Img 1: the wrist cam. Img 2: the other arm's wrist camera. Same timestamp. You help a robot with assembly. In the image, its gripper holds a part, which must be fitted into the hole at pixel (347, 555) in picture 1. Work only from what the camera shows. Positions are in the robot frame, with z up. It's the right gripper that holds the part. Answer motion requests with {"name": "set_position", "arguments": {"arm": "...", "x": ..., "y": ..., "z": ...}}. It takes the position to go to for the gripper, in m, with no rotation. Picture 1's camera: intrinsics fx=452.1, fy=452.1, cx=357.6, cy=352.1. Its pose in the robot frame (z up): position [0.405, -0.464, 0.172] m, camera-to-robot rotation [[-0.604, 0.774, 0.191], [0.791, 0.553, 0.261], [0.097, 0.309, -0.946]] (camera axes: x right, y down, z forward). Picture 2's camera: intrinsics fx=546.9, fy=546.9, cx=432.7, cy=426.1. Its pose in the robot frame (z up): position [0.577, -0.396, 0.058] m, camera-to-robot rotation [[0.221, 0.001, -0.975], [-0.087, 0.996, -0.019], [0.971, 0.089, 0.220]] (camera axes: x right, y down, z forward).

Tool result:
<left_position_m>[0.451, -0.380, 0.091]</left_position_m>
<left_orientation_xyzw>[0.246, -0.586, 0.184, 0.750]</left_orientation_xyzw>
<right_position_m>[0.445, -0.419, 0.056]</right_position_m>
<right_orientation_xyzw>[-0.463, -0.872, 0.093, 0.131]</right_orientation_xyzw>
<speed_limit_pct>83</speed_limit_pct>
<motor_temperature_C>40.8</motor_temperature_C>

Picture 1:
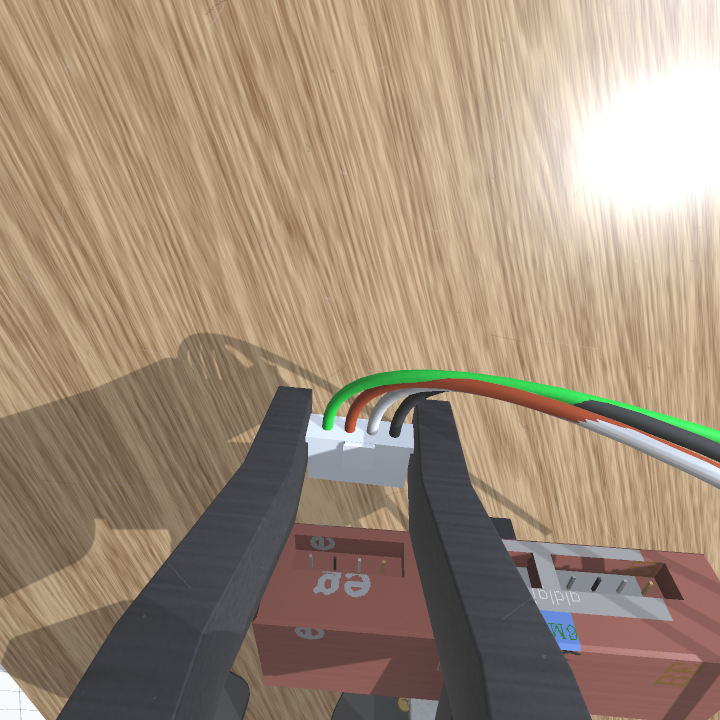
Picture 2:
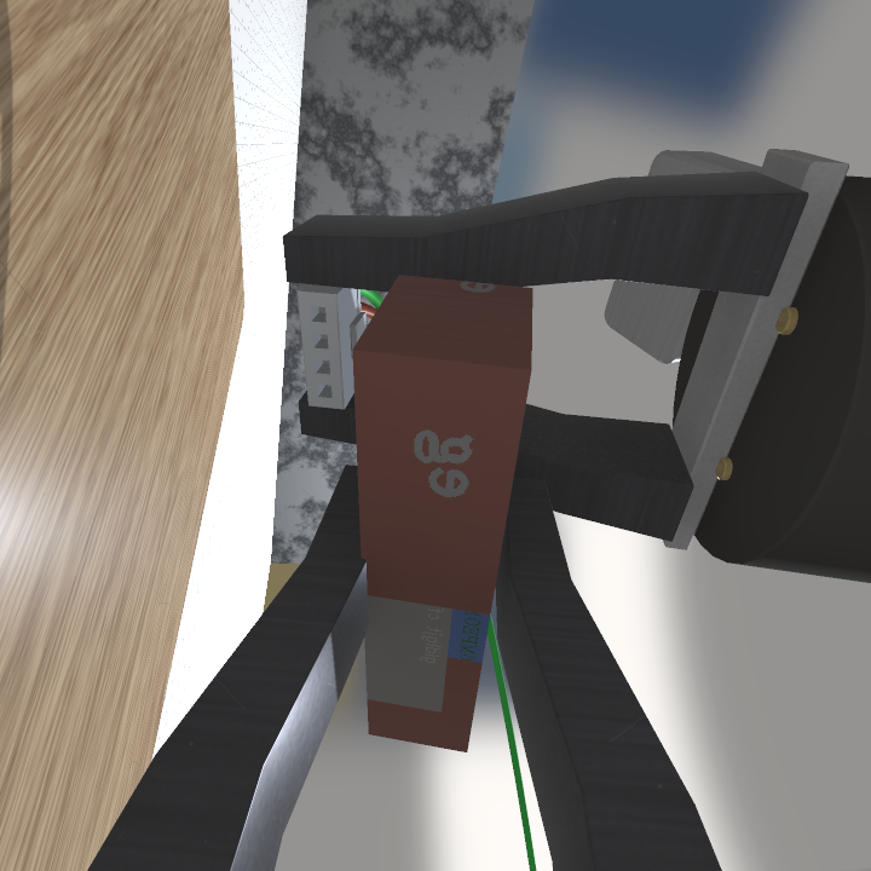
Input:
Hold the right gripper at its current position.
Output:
{"name": "set_position", "arguments": {"arm": "right", "x": 0.445, "y": -0.419, "z": 0.056}}
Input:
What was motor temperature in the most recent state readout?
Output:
40.8 C
